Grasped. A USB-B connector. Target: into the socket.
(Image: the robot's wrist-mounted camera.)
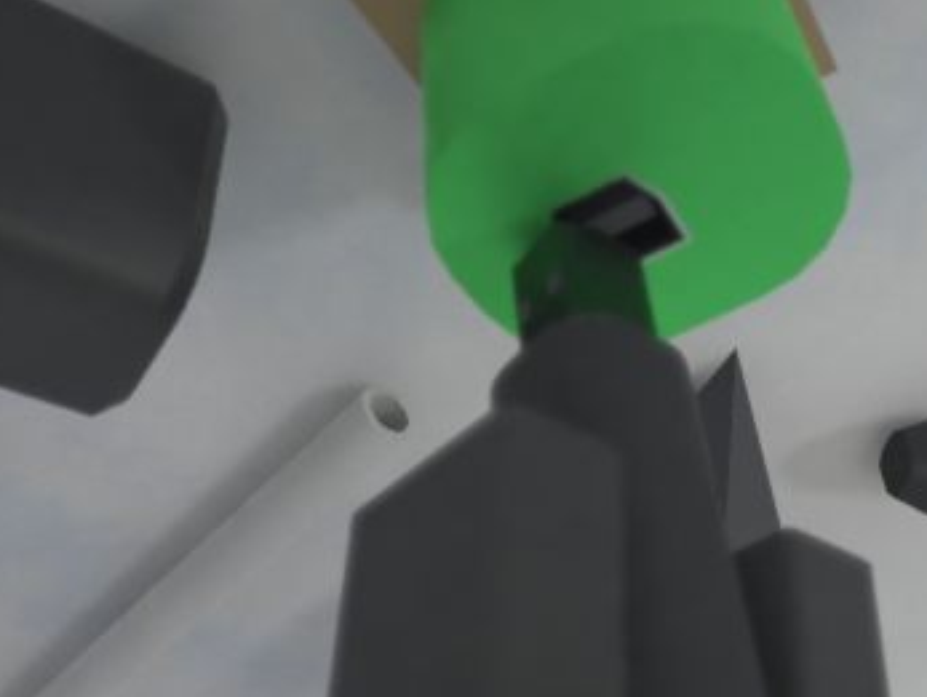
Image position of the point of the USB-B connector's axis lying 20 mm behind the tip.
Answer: (603, 469)

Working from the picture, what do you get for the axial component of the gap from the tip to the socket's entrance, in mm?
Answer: 1.4

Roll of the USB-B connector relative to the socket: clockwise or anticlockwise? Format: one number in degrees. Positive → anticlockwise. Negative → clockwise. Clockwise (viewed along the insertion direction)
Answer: 22.6

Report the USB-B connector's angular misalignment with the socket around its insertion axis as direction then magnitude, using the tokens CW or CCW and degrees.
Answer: CCW 22.6

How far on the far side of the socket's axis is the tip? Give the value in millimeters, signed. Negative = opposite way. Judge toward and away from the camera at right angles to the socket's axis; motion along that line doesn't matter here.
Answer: 1.4

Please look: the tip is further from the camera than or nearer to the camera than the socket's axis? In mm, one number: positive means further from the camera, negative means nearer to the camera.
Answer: 1.4

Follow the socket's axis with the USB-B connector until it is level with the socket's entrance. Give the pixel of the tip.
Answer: (568, 250)

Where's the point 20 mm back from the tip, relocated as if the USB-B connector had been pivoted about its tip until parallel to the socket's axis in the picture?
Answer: (598, 463)

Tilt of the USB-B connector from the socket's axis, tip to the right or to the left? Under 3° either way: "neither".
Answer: neither

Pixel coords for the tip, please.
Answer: (570, 262)

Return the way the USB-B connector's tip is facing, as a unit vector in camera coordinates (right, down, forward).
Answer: [-0.14, -0.77, 0.62]

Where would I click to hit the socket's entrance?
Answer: (613, 229)

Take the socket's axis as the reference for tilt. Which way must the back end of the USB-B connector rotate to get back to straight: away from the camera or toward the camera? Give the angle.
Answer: Toward the camera, 2.2°

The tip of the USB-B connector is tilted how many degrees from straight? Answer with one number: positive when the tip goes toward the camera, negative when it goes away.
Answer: +2.2°
